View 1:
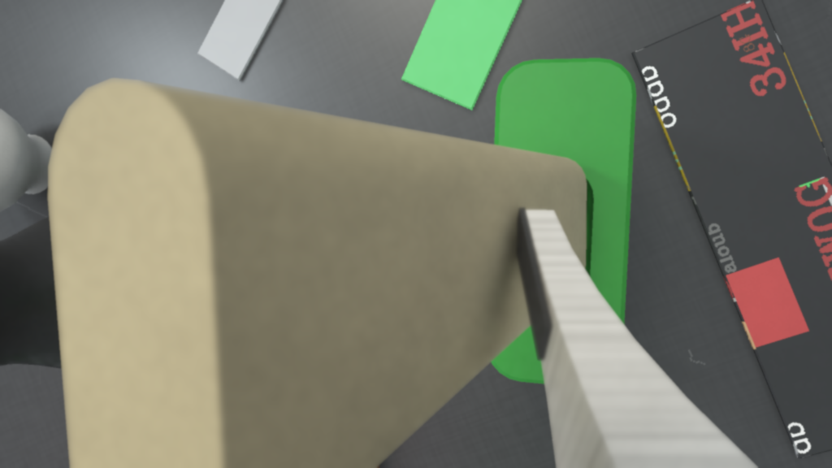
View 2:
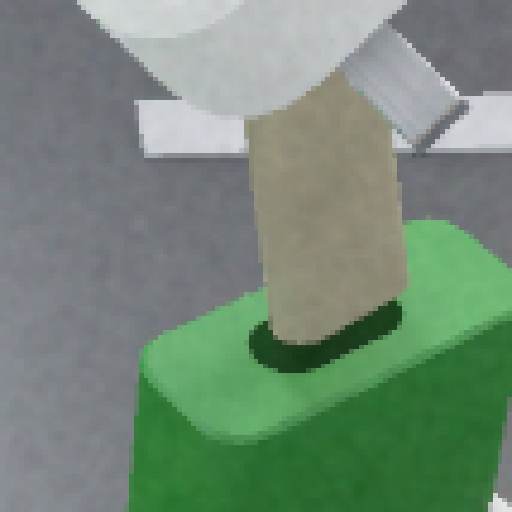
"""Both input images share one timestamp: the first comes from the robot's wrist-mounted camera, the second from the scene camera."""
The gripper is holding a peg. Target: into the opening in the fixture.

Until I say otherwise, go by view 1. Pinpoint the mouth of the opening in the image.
x=558, y=237
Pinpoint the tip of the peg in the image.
x=557, y=223
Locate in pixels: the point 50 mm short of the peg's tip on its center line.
x=497, y=243
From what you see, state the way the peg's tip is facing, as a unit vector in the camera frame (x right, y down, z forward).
[0.44, -0.09, 0.89]
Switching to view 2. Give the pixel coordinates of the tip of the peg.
x=340, y=304
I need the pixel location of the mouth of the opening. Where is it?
x=325, y=327
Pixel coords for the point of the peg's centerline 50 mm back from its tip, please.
x=315, y=94
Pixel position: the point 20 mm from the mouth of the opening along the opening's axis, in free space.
x=335, y=254
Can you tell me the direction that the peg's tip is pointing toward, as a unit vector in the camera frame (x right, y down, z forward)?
[0.15, 0.89, 0.43]
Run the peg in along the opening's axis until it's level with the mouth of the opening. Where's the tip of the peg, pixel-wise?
x=338, y=320
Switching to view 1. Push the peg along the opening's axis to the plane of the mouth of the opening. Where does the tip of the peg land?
x=557, y=223
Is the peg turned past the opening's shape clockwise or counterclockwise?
counterclockwise
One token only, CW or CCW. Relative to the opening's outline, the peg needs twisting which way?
CW
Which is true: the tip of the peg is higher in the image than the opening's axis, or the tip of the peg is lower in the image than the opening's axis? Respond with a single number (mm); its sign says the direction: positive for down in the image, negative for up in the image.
-3.7
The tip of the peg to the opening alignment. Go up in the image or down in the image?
Down
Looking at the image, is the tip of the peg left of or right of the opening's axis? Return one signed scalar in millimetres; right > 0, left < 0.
-0.3
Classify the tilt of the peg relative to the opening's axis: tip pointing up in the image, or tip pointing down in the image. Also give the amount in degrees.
Up, 3°
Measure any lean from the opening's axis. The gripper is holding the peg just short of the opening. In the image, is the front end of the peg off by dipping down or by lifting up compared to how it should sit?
up
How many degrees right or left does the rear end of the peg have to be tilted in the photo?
14° right.
